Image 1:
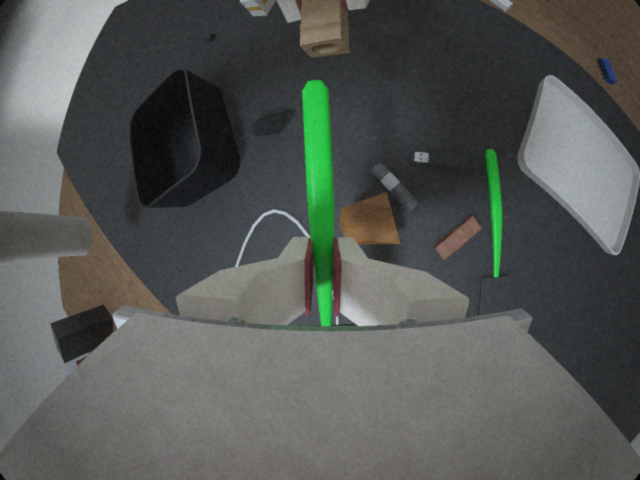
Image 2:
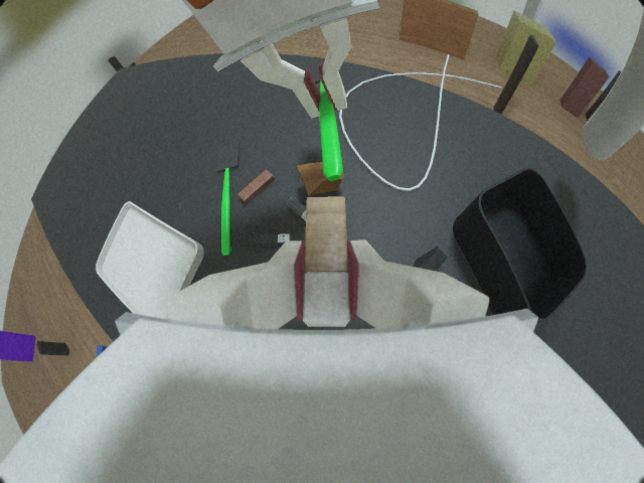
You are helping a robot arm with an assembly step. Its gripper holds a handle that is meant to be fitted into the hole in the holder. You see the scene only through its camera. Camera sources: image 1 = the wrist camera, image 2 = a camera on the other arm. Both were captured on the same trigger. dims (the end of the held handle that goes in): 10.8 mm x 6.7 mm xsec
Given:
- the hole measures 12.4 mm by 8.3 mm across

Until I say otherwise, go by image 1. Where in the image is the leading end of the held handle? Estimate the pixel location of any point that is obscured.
(315, 82)
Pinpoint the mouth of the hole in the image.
(325, 48)
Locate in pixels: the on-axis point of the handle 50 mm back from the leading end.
(320, 197)
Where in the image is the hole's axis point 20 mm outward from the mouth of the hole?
(325, 88)
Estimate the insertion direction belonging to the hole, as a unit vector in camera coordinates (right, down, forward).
[0.00, -0.97, -0.26]
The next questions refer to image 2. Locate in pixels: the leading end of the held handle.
(333, 177)
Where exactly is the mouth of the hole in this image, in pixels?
(325, 205)
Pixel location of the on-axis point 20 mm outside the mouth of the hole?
(325, 174)
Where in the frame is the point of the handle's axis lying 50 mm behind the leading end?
(327, 121)
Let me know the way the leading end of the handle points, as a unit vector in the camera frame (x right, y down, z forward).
[0.05, 0.90, -0.43]
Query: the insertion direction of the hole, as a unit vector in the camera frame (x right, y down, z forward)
[0.00, 0.91, -0.42]
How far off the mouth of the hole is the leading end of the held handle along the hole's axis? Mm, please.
16.7 mm
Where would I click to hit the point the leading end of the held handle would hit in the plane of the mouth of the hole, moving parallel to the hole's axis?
(334, 204)
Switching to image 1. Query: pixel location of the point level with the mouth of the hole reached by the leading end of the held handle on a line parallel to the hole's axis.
(315, 49)
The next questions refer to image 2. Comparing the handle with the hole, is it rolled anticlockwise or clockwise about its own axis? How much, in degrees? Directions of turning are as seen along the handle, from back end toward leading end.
clockwise, 20°
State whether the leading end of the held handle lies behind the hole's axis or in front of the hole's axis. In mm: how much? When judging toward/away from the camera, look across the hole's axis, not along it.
in front, 0.7 mm
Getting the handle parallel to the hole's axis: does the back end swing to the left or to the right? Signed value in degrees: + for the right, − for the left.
3
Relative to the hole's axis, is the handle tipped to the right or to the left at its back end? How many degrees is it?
left, 3°
